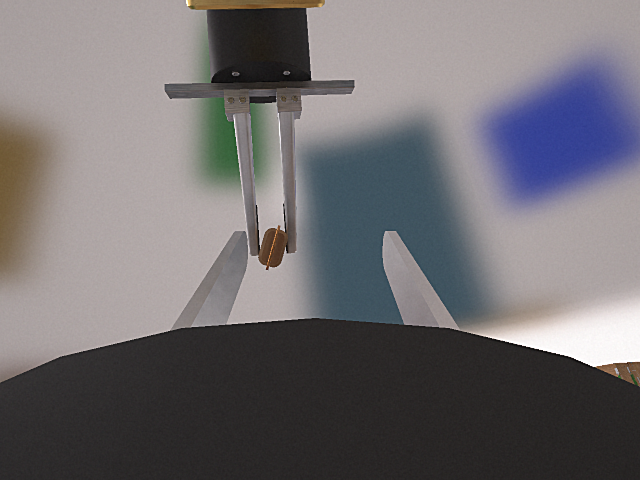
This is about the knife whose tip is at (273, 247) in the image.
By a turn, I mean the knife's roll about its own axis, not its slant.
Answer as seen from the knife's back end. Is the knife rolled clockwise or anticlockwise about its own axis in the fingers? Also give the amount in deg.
19.4° anticlockwise
